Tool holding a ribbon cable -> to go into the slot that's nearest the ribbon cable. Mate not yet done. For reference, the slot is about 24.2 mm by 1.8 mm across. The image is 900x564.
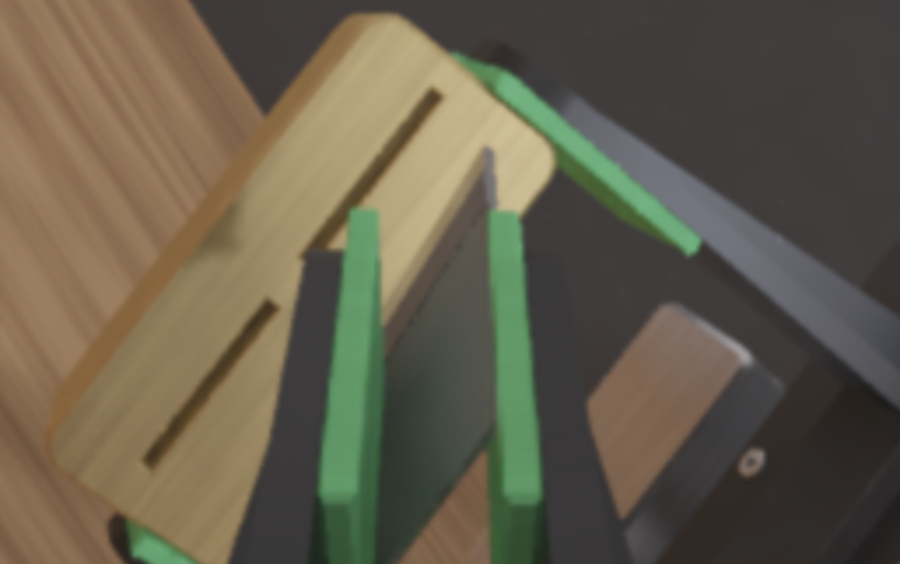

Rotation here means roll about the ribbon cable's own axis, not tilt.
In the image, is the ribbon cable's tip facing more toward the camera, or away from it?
Away
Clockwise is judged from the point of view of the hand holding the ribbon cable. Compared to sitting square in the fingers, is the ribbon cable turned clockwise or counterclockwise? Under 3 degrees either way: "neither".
Clockwise
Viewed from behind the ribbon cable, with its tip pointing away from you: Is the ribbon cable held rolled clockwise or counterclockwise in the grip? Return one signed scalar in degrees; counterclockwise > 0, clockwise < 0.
-28
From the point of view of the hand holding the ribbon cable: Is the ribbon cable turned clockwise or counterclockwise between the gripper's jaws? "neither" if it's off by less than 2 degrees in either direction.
Clockwise
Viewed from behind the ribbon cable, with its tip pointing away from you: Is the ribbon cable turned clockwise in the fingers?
Yes
